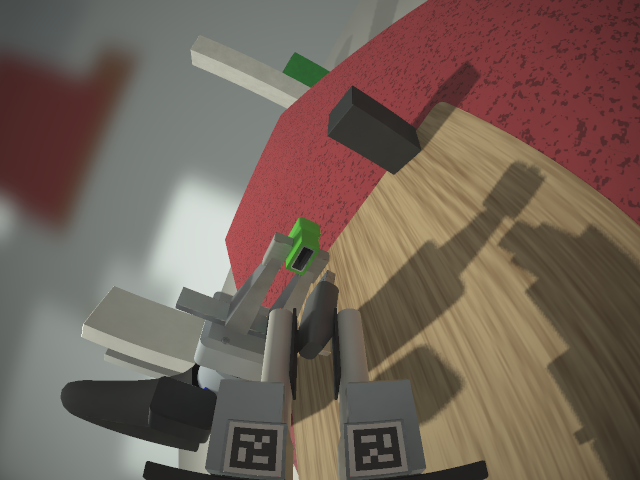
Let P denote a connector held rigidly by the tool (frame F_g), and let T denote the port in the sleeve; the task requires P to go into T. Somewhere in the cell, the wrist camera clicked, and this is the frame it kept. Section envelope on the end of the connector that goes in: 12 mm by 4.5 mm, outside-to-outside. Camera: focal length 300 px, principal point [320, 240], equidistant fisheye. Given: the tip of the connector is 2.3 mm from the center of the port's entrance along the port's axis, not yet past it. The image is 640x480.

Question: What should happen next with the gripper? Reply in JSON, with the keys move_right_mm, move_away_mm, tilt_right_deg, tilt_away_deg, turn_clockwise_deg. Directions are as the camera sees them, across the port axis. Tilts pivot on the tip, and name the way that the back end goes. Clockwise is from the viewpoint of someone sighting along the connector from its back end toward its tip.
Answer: {"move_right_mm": -10.0, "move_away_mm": -11.7, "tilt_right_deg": 12, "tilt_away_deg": 2, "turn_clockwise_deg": 1}

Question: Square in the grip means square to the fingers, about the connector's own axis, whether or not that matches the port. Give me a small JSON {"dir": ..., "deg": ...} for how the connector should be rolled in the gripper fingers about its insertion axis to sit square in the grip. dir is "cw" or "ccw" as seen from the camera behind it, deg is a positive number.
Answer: {"dir": "ccw", "deg": 28}

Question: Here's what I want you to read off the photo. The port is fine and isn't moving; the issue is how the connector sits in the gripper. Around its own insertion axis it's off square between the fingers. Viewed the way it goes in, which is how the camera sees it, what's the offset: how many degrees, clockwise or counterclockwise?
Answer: 28 degrees clockwise

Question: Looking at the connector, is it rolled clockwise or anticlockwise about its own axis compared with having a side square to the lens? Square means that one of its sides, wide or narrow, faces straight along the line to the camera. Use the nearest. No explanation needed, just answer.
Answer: clockwise

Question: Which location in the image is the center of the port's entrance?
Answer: [302, 259]

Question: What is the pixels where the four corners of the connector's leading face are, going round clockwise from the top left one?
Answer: [327, 269], [335, 273], [323, 290], [315, 286]

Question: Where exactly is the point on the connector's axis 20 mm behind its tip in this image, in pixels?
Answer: [320, 307]

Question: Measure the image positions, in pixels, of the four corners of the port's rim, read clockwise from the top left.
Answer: [303, 246], [313, 251], [301, 271], [291, 267]

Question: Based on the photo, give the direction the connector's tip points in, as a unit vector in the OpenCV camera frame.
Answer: [0.14, -0.48, 0.87]

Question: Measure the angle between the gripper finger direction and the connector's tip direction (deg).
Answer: 11

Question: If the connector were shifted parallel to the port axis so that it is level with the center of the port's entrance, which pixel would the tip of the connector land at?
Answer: [325, 277]
